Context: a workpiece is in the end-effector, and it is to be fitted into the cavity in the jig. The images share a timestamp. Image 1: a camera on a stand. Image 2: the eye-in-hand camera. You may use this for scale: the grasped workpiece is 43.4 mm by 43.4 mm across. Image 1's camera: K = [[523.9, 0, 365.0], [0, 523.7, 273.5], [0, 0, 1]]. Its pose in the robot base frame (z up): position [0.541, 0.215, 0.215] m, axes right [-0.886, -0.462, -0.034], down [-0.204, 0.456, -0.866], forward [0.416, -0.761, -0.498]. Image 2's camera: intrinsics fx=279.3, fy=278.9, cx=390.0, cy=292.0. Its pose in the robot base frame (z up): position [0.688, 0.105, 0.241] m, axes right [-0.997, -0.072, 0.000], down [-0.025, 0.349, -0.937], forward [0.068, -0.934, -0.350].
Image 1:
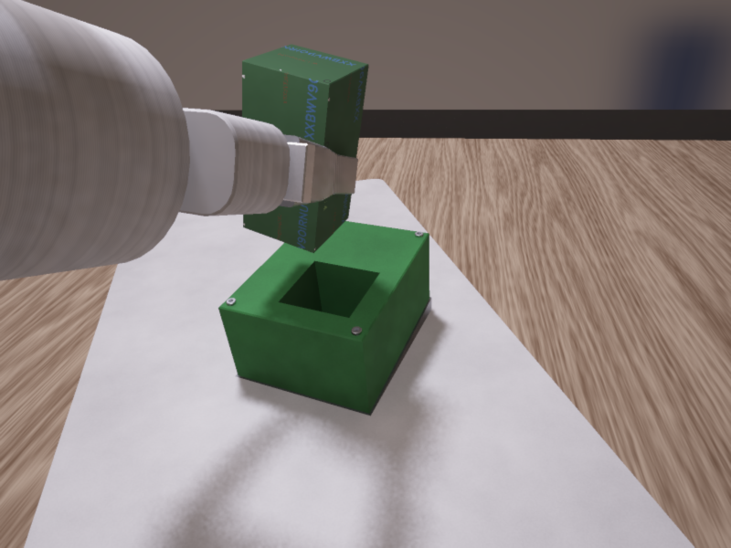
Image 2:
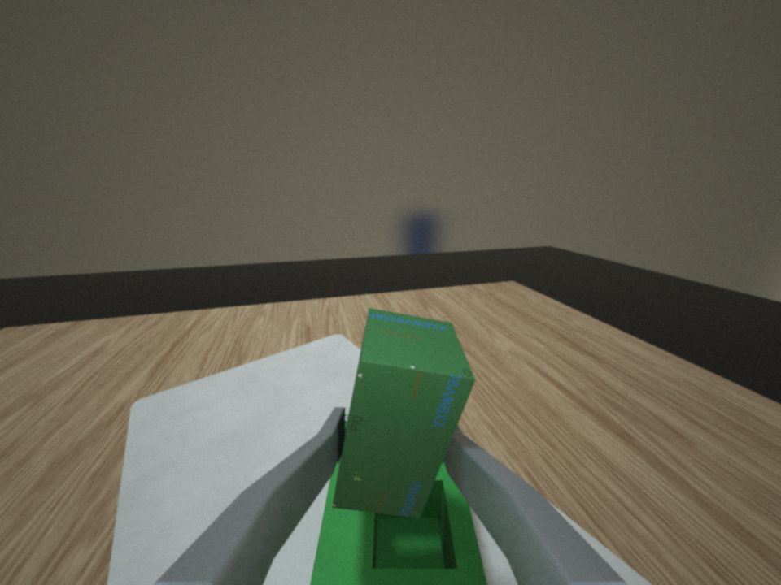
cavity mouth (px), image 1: (330, 287)
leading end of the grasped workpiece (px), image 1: (297, 223)
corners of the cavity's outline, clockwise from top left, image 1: (314, 260), (380, 272), (349, 317), (278, 302)
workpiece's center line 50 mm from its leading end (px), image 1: (303, 139)
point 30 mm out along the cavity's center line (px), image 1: (324, 242)
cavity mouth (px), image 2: (411, 519)
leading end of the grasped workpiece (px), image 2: (377, 470)
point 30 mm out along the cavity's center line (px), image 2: (413, 488)
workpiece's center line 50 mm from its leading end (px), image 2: (396, 402)
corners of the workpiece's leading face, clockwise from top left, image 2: (344, 431), (412, 441), (419, 518), (331, 508)
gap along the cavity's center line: 35.8 mm
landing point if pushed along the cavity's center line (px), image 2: (379, 506)
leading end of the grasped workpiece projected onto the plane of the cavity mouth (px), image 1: (306, 275)
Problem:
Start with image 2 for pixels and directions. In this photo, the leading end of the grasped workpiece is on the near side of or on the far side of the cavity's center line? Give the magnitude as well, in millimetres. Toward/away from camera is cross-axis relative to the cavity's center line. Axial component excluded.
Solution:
far side, 6.0 mm
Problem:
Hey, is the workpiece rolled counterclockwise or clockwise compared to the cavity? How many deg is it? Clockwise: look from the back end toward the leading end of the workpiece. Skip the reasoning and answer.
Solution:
0°
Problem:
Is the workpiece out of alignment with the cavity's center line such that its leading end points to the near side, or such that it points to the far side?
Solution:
near side
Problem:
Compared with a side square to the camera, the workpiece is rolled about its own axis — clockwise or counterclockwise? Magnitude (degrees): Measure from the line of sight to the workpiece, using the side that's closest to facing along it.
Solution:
counterclockwise, 13°
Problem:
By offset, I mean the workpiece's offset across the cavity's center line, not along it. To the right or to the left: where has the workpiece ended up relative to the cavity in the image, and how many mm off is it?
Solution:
To the left, 19.8 mm
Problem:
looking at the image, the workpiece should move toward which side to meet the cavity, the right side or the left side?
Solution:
the right side
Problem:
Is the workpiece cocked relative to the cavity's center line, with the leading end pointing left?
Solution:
yes
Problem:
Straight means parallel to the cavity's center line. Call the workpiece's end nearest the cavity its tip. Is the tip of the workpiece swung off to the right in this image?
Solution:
No.
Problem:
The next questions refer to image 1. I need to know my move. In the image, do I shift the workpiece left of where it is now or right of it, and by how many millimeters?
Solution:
Right of it, 13.1 mm
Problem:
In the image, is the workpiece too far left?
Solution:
Yes
